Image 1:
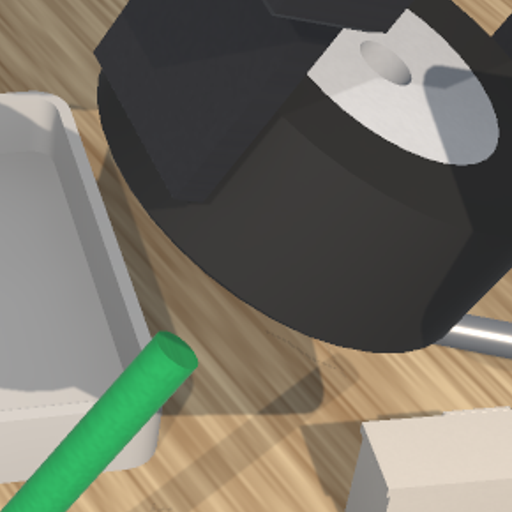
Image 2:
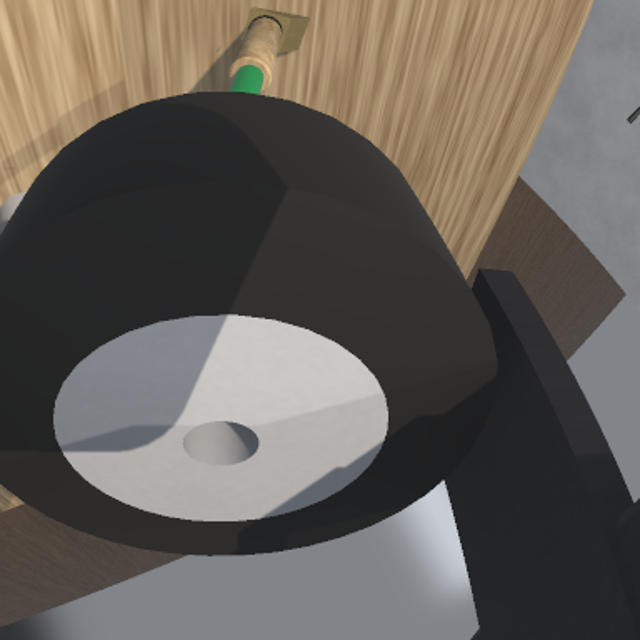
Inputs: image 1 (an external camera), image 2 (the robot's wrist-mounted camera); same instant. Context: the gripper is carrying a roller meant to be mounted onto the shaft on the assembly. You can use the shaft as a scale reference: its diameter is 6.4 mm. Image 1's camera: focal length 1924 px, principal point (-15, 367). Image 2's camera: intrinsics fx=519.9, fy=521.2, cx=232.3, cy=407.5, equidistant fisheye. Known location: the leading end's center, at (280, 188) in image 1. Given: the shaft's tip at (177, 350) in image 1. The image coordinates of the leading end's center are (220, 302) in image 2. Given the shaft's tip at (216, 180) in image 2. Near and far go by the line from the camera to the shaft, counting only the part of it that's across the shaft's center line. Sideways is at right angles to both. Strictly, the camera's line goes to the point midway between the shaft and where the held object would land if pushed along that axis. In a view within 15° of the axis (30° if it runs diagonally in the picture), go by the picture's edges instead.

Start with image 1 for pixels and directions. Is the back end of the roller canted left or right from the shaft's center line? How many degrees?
1° left

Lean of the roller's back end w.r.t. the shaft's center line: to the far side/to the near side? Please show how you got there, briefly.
If it were straight, the roller would be seen about 70° from end-on
It's seen about 61° from end-on
Its back end leans 70 - 61 = 9° to the near side, so its leading end points to the far side
Final answer: Near side

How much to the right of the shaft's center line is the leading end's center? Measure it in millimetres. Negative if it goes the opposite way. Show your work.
Leading end at (280, 188), shaft at (177, 350)
Gap along the axis ≈ 25.0 mm
Pushed straight on, it lands at (149, 337)
Its miss has a component of 29.0 px left
Scale that way ≈ 8.33 px/mm
Offset = 29.0 / 8.33 = 3.5 mm
Final answer: -3.5

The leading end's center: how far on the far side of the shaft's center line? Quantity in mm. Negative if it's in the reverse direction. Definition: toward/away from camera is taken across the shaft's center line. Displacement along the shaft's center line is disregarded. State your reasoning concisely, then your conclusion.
Image 1: leading end at (280, 188), shaft at (177, 350)
Image 2: leading end at (220, 302), shaft at (216, 180)
Let g be the gap along the axis, d the offset away from image 1's camera, and s the offset to the right in image 1
s ≈ -3.5 mm
In image 1 it looks 21.4 mm out along the axis: 0.9 g + 0.43 d = 21.4
In image 2 it looks 4.4 mm across the axis (right is positive): -0.64 d - 0.77 s = 4.4
Solving: g = 25.1 mm, d = -2.7 mm
Final answer: -2.7
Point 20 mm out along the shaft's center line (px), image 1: (281, 233)
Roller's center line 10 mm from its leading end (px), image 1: (332, 126)
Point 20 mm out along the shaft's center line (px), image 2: (191, 263)
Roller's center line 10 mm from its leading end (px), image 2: (220, 365)
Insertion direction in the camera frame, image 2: [0.12, -0.81, 0.57]
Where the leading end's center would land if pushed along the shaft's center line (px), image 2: (244, 190)

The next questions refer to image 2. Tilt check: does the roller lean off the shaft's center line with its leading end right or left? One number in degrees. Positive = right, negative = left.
-7

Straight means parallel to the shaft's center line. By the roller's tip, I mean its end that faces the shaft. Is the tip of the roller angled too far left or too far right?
Too far left
